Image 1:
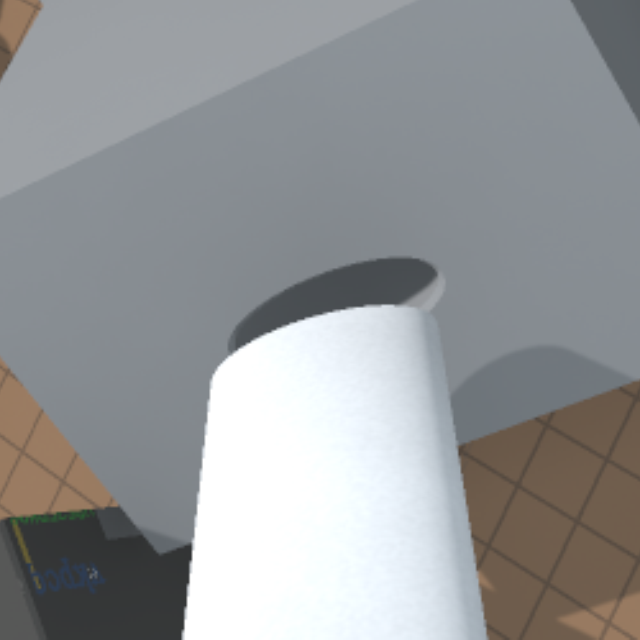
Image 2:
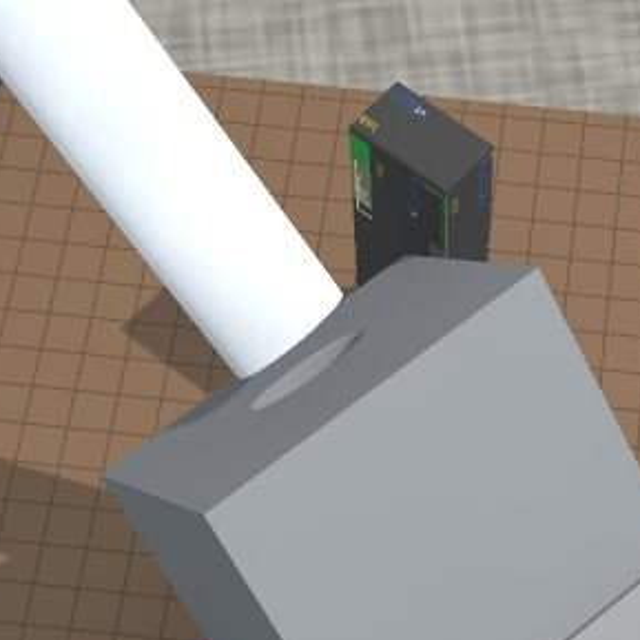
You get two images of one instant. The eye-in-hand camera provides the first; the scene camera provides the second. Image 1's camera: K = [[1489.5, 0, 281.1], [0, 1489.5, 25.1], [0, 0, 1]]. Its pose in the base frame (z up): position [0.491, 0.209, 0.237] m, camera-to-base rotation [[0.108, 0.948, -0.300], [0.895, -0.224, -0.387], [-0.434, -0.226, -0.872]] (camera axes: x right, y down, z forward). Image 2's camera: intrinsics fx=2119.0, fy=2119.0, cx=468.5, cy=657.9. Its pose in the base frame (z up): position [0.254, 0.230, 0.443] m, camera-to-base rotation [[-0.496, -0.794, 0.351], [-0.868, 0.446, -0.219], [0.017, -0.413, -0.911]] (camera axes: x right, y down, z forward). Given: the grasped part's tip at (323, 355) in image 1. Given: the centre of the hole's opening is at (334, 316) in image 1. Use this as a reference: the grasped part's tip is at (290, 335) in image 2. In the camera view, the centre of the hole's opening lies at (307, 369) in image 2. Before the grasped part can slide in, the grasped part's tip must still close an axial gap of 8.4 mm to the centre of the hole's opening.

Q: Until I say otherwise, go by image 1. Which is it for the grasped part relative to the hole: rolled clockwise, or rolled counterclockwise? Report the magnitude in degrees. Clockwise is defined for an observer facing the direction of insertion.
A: 11.0° clockwise
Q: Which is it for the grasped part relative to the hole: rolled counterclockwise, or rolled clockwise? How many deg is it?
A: 11.0° clockwise
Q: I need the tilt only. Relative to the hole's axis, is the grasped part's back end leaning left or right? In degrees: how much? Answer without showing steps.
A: 4.5° right
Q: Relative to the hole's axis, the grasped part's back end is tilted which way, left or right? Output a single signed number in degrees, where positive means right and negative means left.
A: 4.5
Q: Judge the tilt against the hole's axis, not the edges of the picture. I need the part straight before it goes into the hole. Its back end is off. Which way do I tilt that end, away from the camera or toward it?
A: Away from the camera.
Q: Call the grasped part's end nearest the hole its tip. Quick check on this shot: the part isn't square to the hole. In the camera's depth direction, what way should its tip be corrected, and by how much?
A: Toward the camera, 8.2°
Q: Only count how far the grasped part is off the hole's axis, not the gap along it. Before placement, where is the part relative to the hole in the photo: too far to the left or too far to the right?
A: It's too far to the left.
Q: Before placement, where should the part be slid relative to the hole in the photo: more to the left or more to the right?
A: It should be slid more to the right.
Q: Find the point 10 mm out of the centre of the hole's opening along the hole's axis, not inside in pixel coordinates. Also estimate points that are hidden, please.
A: (327, 370)
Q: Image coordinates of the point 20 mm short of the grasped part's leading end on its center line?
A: (325, 460)
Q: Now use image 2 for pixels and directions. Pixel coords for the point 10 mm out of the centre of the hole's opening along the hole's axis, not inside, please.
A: (284, 328)
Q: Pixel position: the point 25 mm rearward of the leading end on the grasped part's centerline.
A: (219, 241)
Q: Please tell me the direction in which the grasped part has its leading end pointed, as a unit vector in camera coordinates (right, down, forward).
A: [0.52, 0.66, 0.54]
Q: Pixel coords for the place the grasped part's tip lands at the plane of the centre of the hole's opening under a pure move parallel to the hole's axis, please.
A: (310, 369)
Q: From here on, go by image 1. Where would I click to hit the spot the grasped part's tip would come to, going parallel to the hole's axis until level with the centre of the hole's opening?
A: (329, 310)
